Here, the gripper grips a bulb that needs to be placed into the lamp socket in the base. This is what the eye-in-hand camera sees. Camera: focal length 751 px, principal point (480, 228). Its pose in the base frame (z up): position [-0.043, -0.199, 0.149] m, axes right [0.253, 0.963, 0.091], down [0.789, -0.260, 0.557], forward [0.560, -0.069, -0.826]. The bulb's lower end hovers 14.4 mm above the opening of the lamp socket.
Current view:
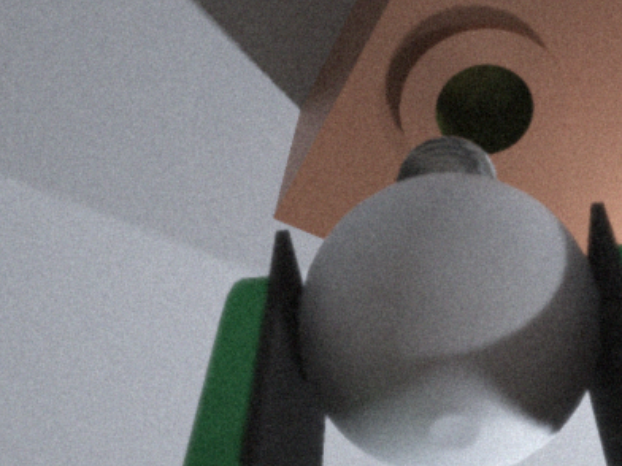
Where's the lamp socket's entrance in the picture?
(484, 111)

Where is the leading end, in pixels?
(446, 179)

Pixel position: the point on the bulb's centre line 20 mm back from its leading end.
(449, 258)

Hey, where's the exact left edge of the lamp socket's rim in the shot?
(435, 119)

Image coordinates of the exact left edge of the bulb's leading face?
(399, 186)

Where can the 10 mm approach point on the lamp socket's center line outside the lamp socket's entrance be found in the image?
(491, 141)

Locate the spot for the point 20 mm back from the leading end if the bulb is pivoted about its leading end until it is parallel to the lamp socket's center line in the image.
(456, 264)

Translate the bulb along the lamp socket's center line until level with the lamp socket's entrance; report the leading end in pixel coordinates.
(441, 132)

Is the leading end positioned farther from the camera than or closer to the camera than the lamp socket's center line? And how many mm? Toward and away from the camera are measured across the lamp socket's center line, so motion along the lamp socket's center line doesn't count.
2.4 mm farther

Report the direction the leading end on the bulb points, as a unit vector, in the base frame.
[0.06, 0.03, -1.00]

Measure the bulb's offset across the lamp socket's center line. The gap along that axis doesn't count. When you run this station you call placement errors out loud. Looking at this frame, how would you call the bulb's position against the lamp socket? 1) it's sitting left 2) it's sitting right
1

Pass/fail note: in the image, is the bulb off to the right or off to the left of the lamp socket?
Off to the left

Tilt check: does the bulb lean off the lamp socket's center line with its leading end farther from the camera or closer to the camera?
farther

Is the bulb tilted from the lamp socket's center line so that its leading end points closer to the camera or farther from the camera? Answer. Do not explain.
farther

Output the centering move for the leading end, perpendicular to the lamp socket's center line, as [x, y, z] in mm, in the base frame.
[-1.5, 7.3, 0.0]

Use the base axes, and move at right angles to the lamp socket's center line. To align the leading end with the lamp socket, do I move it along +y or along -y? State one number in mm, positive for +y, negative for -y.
7.3

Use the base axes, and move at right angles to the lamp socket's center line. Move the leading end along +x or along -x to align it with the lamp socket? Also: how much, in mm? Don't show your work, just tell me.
1.5 mm -x

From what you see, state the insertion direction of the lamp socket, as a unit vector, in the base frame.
[0.00, 0.00, -1.00]

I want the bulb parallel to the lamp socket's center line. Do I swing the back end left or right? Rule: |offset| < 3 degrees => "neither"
neither

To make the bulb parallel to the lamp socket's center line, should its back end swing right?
yes
